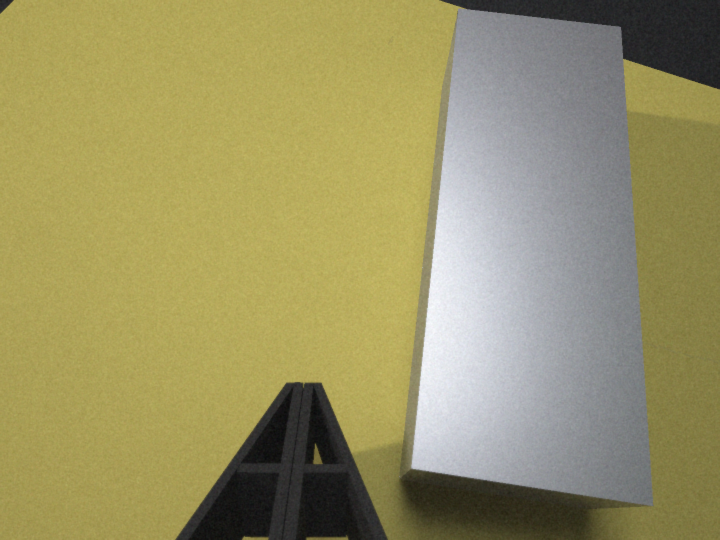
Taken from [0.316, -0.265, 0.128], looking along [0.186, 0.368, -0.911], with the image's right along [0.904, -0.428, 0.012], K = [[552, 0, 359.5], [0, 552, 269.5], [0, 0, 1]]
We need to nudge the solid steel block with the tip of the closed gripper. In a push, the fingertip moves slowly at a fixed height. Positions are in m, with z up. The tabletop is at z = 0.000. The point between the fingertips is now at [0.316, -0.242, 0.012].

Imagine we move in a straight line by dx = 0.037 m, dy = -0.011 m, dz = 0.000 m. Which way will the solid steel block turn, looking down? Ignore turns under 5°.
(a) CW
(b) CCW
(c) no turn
b

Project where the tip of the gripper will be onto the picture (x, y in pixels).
[485, 383]

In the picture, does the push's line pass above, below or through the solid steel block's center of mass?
Below it

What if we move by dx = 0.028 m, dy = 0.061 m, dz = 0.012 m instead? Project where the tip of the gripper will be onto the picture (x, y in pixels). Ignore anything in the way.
[311, 115]
